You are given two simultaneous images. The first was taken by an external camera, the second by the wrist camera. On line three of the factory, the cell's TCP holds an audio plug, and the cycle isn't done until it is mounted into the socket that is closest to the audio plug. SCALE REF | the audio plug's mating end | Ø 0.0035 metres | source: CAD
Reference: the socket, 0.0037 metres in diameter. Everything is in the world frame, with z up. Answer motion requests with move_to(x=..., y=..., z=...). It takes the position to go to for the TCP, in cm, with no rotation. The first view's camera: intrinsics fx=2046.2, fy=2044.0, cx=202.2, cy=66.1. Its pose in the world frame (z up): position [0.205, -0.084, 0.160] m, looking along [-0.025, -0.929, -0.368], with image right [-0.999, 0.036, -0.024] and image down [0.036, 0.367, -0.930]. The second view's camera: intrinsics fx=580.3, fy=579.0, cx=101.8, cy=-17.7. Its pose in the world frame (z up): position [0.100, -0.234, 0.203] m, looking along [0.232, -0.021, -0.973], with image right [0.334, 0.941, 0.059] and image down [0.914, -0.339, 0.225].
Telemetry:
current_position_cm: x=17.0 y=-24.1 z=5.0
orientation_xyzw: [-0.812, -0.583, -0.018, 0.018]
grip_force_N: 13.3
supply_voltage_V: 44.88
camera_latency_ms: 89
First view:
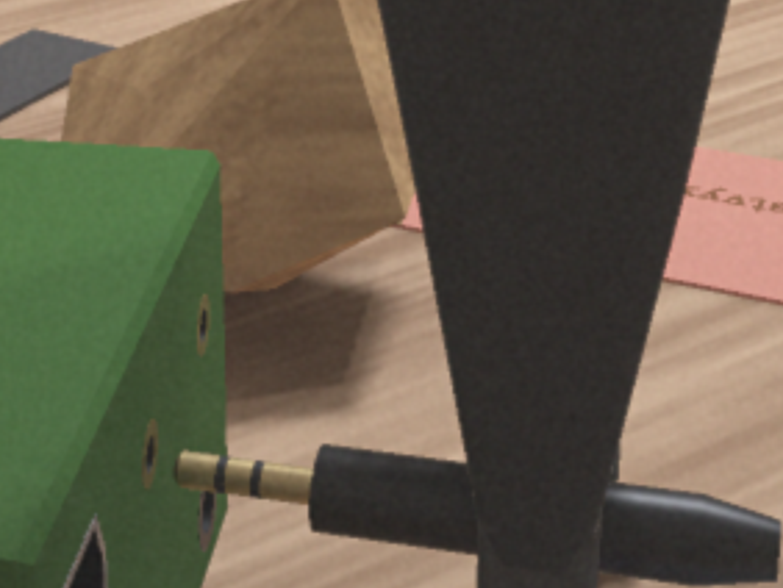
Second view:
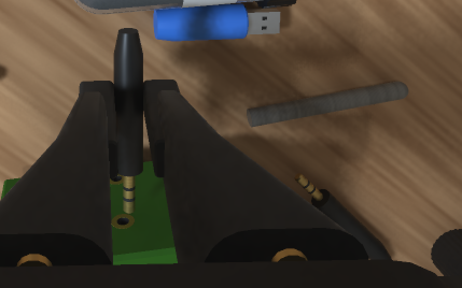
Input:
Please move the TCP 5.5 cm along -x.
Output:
move_to(x=11.5, y=-24.1, z=5.0)
